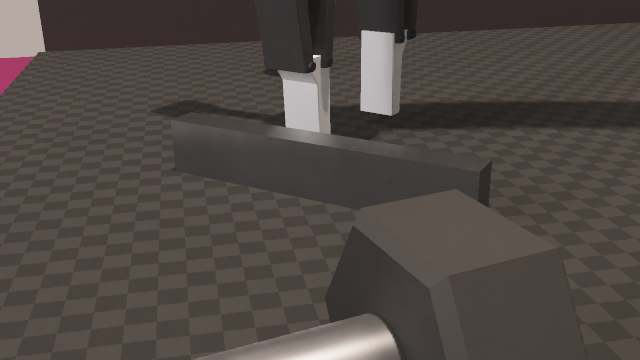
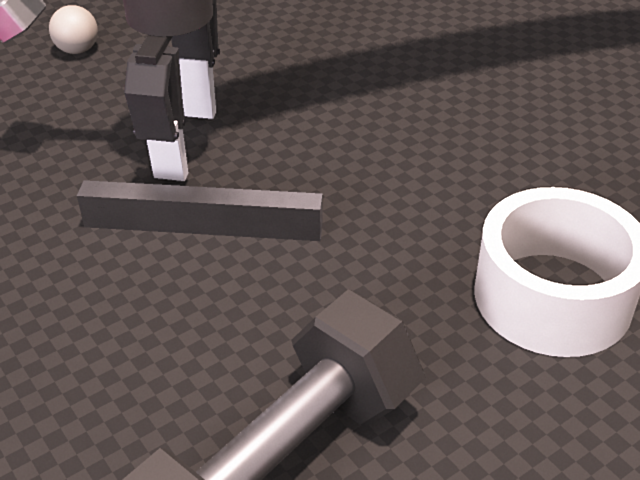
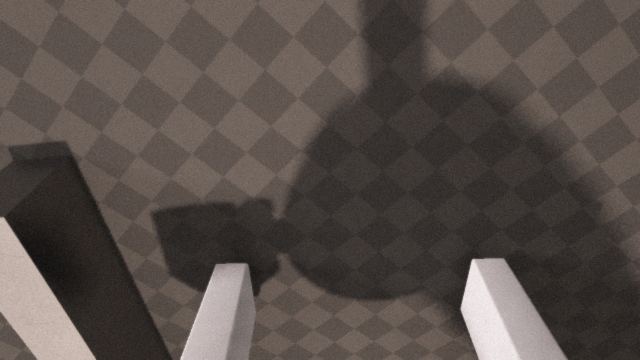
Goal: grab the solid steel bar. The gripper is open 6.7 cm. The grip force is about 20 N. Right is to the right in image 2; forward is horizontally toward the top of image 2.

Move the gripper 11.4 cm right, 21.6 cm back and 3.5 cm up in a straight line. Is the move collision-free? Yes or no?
No
